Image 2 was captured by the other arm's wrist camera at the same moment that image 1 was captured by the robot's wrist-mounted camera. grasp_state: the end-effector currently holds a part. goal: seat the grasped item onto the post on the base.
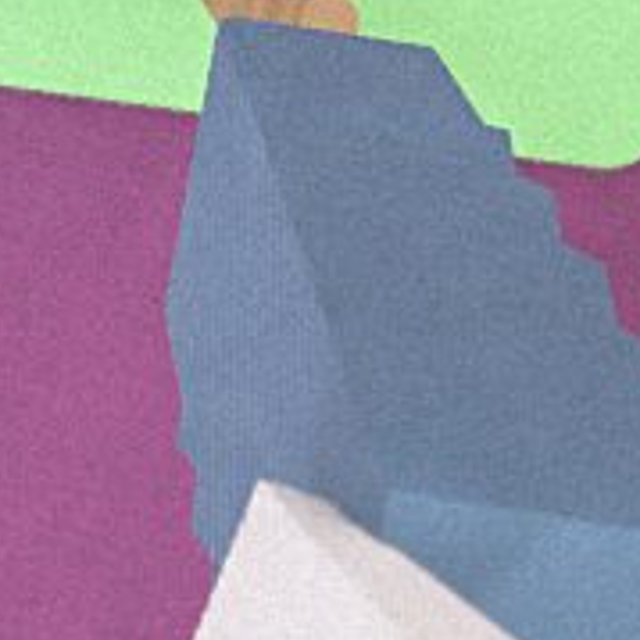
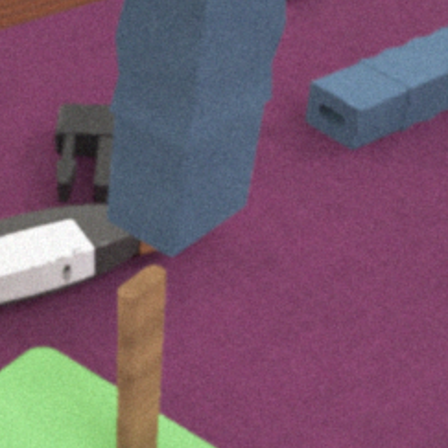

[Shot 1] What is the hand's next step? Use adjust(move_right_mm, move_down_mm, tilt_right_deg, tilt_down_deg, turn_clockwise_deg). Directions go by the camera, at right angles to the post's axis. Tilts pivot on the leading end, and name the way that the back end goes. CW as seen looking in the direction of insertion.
adjust(3.8, -5.2, 3, -1, 0)
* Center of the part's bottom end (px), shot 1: (300, 185)
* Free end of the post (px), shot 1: (321, 68)
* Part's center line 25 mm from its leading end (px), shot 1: (344, 299)
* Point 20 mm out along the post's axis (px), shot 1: (373, 133)
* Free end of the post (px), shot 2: (142, 281)
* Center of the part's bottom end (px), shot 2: (177, 212)
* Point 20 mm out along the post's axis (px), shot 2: (145, 194)
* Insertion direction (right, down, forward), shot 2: [-0.01, 0.76, 0.65]
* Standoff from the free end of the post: 15 mm
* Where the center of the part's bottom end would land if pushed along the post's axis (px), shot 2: (173, 274)
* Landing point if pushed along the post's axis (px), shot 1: (267, 135)

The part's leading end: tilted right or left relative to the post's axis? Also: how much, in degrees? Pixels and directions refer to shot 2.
4 deg left
